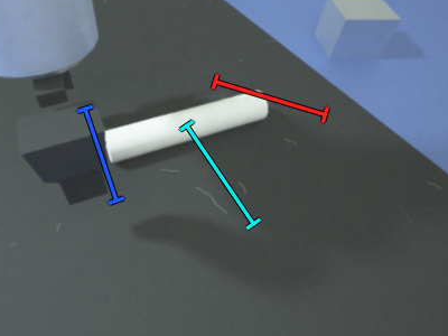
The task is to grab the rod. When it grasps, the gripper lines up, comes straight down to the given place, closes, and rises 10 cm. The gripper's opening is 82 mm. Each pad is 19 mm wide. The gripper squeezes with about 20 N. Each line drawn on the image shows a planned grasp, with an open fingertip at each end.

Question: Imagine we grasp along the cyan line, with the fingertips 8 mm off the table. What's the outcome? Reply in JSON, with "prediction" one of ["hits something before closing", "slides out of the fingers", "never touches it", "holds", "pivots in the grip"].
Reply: {"prediction": "hits something before closing"}
